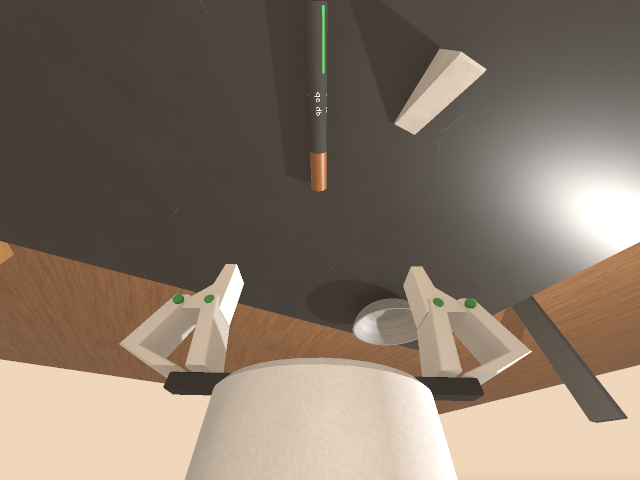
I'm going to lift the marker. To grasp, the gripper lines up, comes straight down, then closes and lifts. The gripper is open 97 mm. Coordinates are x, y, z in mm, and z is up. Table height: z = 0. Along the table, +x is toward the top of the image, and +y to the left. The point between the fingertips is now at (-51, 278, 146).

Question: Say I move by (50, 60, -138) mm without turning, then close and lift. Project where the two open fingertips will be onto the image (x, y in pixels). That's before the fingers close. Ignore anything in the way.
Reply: (203, 116) and (312, 116)

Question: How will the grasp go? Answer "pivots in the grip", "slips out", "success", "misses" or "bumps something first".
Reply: bumps something first

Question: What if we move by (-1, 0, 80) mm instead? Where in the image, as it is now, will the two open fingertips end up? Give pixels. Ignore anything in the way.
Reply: (174, 466) and (471, 474)

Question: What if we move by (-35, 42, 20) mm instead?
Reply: (179, 333) and (333, 335)

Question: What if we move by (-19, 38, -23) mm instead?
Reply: (203, 265) and (338, 267)

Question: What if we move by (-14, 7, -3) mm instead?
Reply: (236, 283) and (388, 286)
